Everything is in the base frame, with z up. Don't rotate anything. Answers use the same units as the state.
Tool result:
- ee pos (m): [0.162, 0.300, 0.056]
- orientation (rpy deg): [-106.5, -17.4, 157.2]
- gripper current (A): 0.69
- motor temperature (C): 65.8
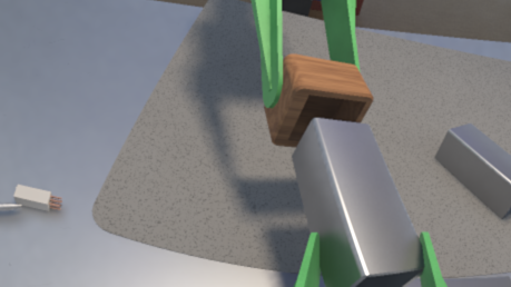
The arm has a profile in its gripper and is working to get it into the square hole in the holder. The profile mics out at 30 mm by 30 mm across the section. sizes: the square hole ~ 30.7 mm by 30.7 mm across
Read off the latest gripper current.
0.69 A
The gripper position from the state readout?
[0.162, 0.300, 0.056]
